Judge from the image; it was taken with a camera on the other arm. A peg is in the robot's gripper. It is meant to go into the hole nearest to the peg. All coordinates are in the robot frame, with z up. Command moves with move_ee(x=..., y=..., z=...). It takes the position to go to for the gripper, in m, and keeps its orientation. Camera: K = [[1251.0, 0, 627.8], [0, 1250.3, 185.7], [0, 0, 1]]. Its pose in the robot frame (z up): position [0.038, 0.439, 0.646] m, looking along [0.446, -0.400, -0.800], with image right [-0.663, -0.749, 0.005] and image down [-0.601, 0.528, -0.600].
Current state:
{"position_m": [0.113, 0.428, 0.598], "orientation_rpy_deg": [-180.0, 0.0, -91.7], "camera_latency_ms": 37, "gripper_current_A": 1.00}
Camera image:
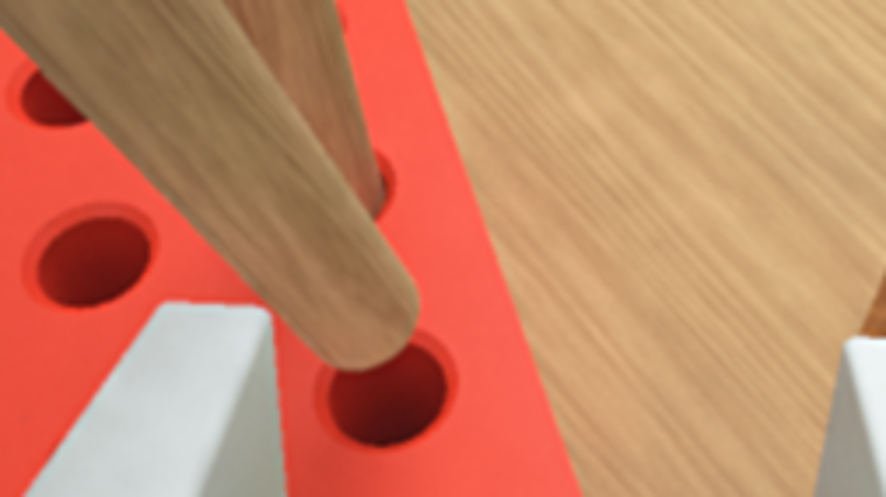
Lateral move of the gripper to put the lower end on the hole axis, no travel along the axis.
move_ee(x=0.113, y=0.428, z=0.598)
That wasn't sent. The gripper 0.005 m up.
move_ee(x=0.113, y=0.428, z=0.603)
